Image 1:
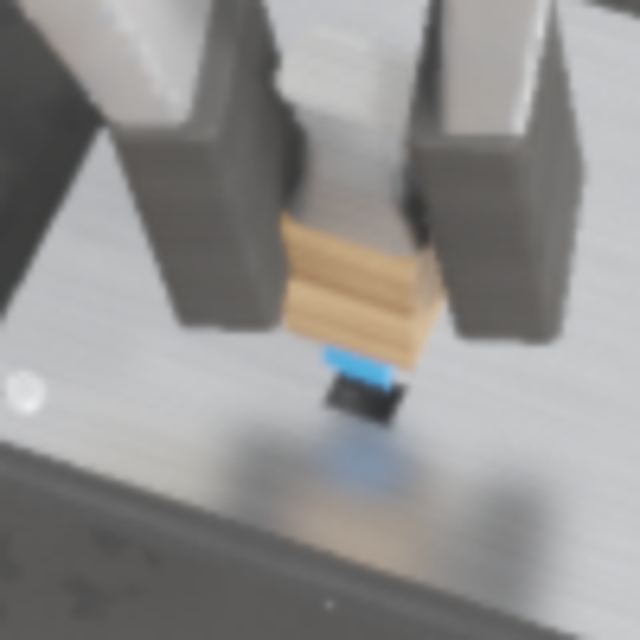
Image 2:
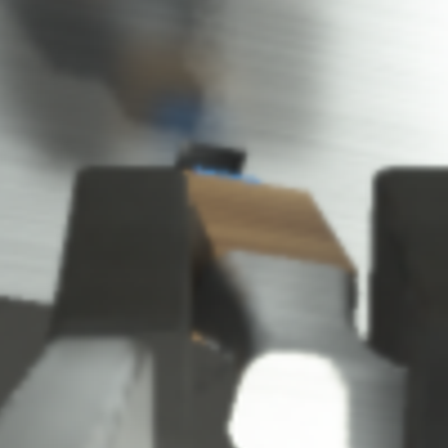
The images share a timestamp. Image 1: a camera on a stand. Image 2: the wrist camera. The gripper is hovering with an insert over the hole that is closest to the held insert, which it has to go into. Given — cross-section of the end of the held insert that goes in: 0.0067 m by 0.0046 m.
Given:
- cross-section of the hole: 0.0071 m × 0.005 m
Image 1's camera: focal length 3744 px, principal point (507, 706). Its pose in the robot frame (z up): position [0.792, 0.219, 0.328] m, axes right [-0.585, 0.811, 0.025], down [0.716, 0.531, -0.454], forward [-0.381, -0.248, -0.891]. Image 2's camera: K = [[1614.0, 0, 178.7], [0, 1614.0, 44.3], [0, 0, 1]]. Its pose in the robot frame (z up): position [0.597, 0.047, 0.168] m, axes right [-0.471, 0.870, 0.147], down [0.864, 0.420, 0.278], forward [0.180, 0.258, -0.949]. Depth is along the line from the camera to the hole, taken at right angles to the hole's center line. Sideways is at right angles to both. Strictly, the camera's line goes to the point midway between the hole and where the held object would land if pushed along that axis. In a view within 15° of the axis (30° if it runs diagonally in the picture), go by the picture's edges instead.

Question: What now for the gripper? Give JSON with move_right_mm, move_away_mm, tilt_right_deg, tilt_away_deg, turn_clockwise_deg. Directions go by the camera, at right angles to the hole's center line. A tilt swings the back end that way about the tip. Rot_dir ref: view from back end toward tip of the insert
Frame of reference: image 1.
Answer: {"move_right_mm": -0.1, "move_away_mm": 0.0, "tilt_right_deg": 0, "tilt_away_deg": 0, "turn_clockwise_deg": 0}
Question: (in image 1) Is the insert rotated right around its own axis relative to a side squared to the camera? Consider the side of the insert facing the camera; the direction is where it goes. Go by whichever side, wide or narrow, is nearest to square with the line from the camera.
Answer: No
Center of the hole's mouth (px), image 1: (365, 395)
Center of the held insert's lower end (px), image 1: (365, 358)
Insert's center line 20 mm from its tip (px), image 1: (364, 242)
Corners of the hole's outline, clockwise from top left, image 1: (341, 364), (407, 386), (389, 427), (322, 404)
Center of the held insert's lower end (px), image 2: (221, 193)
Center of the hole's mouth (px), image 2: (209, 168)
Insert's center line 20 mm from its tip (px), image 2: (261, 275)
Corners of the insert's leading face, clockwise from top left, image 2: (194, 166), (258, 177), (247, 219), (184, 208)
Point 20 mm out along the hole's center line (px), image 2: (244, 244)
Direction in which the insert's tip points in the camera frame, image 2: [-0.15, -0.28, 0.95]
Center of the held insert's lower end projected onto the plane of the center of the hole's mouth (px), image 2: (210, 169)
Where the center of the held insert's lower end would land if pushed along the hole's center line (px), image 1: (366, 396)
